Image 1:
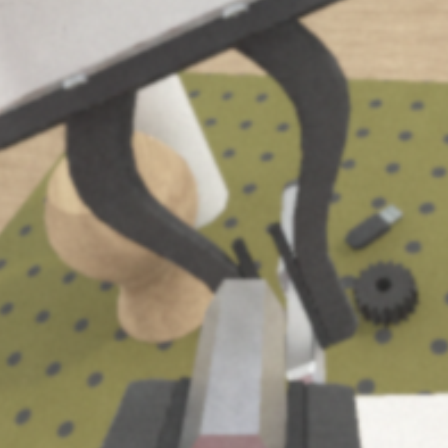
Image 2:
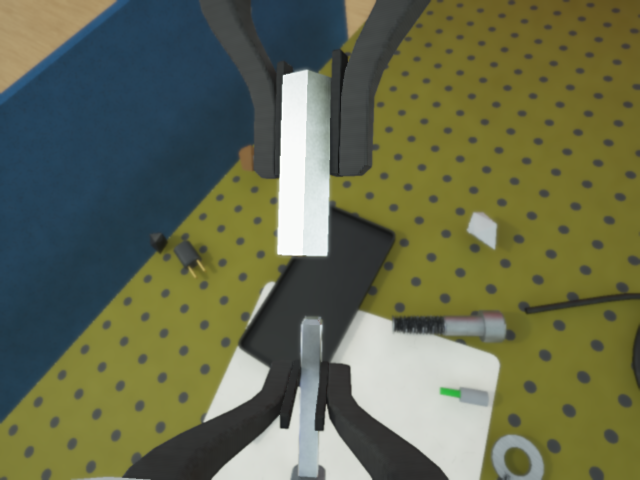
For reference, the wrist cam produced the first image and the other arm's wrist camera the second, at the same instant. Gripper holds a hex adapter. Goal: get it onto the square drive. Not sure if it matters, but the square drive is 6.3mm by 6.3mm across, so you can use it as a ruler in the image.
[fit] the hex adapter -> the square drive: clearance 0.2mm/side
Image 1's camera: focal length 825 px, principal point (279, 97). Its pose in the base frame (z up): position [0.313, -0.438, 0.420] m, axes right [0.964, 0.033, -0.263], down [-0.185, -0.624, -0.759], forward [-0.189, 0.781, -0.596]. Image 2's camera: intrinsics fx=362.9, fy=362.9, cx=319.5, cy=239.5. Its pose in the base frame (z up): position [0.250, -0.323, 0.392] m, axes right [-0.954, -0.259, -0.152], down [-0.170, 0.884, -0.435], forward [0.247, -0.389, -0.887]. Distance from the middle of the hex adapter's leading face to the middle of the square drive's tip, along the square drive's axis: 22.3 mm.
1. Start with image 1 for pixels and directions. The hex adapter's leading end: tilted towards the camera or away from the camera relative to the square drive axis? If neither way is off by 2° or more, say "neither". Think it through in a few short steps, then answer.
If it were straight, the hex adapter would be seen about 24° from end-on
It's seen about 27° from end-on
Its rear end leans 27 - 24 = 3° away from the camera, so its leading end points towards the camera
So: Towards
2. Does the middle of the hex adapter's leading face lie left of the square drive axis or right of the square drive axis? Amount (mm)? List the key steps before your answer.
Leading end at (245, 311), square drive at (305, 384)
Gap along the axis ≈ 22.3 mm
Pushed straight on, it lands at (252, 262)
Its miss has a component of 59.4 px left
Scale that way ≈ 5.14 px/mm
Offset = 59.4 / 5.14 = 11.6 mm
So: Left, 11.6 mm
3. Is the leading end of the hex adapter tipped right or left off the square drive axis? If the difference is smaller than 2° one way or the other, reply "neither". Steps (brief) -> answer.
Leading end at (245, 311)
30 mm back along its center line: (235, 417)
If it were straight, that would be at (230, 408)
The difference has a component of 5.4 px right
At about 7.7 px/mm, that's 5.4 / 7.7 = 0.7 mm
Its rear end leans asin(0.7 / 30) = 1° that way, so its leading end points left
So: neither
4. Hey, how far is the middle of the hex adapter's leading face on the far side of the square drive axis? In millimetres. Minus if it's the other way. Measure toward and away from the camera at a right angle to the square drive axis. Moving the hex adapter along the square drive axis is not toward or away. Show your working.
Image 1: leading end at (245, 311), square drive at (305, 384)
Image 2: leading end at (302, 255), square drive at (312, 317)
Let g be the gap along the axis, d the offset away from image 1's camera, and s the offset to the right in image 1
s ≈ -11.5 mm
In image 1 it looks -11.5 mm out along the axis: 0.48 g + 0.88 d + 0.06 s = -11.5
In image 2 it looks 14.8 mm out along the axis: 0.97 g + 0.22 d + 0.13 s = 14.8
Solving: g = 22.4 mm, d = -24.5 mm
So: -24.5
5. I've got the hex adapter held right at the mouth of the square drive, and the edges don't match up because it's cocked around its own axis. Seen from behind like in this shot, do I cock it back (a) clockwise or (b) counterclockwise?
b
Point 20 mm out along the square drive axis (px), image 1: (306, 443)
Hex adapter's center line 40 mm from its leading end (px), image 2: (307, 91)
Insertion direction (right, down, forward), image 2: [-0.03, 1.00, 0.04]
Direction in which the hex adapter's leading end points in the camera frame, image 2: [-0.03, 1.00, -0.01]
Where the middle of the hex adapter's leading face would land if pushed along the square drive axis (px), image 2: (300, 346)
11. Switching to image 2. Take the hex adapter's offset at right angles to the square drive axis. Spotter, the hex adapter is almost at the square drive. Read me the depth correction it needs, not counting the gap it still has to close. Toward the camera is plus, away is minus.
-27.0 mm
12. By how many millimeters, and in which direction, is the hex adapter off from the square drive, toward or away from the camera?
27.0 mm toward the camera
